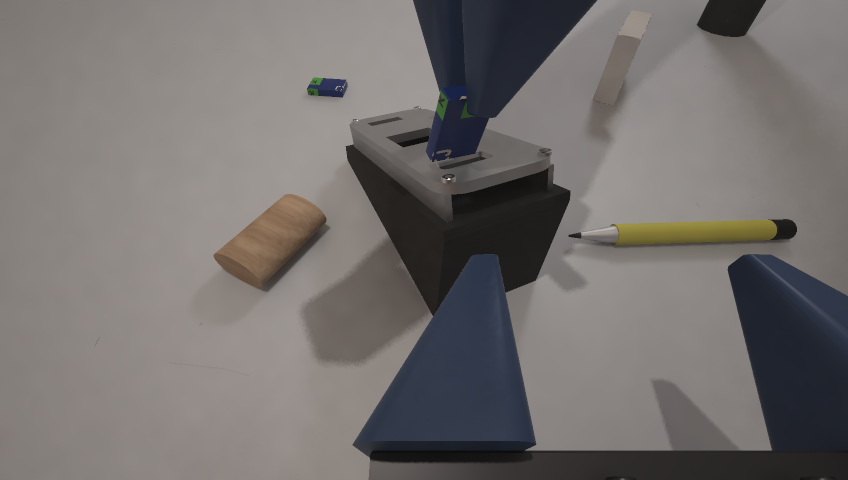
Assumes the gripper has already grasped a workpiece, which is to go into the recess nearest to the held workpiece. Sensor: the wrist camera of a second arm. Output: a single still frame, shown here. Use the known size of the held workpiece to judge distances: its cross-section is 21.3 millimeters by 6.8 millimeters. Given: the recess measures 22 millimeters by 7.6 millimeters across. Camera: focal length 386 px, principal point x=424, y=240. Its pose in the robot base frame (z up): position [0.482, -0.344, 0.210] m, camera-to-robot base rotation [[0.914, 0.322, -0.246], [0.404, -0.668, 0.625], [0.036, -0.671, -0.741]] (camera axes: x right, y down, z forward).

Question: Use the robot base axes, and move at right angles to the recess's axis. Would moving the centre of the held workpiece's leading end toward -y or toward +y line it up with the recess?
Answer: +y
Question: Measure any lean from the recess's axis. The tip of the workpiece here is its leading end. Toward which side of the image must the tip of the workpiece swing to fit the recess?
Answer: Right
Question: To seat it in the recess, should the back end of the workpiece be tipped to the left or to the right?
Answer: left
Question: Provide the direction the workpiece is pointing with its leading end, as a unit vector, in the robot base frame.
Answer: [-0.19, 0.09, -0.98]
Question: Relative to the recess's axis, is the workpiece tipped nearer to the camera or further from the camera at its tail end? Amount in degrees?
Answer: Nearer, 27 degrees
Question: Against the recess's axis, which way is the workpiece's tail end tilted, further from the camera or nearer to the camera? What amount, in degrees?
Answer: Nearer, 27 degrees
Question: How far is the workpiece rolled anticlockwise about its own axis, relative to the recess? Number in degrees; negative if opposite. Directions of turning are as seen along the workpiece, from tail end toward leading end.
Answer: 0
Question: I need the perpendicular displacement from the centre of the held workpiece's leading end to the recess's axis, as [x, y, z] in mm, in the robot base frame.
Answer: [3.6, 5.8, -0.4]
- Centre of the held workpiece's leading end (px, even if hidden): x=450, y=153
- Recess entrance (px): x=463, y=160
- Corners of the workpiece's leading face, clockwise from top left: x=426, y=152, x=468, y=144, x=473, y=153, x=432, y=162
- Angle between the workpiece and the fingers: 34 degrees
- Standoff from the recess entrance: 4.9 mm
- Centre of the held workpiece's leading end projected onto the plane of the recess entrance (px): x=451, y=164
